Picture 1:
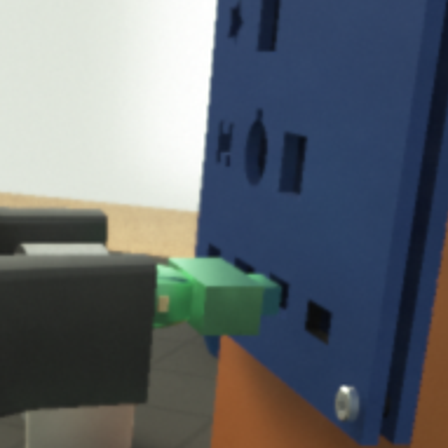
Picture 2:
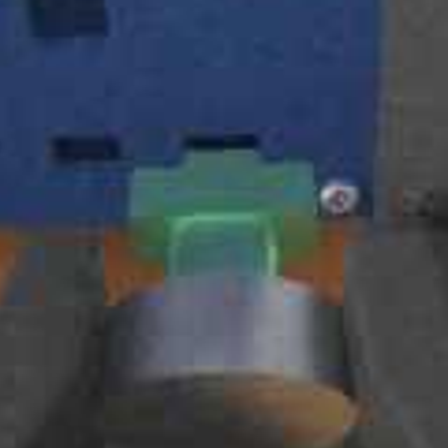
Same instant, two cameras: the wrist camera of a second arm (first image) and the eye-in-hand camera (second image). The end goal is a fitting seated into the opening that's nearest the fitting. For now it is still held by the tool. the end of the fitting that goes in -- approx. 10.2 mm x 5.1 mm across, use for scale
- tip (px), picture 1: [270, 294]
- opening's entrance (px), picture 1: [317, 321]
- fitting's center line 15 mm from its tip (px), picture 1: [188, 295]
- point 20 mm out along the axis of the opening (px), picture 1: [211, 322]
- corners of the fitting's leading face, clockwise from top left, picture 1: [262, 275], [281, 287], [278, 314], [259, 301]
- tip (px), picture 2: [223, 163]
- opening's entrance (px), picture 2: [222, 151]
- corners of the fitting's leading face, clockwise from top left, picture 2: [188, 151], [258, 148], [259, 175], [190, 178]
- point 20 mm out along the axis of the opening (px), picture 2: [222, 239]
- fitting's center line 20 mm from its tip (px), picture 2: [223, 262]
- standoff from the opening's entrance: 9.7 mm
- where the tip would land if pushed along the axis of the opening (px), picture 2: [223, 123]
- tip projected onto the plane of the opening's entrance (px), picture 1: [322, 294]
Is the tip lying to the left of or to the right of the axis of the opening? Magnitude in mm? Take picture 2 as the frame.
0.2 mm right
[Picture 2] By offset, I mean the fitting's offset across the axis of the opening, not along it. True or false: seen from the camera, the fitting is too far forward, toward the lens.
True
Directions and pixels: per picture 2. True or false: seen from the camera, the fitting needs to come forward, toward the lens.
False
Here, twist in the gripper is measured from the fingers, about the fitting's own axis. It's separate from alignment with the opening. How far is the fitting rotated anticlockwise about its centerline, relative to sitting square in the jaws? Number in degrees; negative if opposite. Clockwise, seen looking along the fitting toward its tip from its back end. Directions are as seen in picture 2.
3
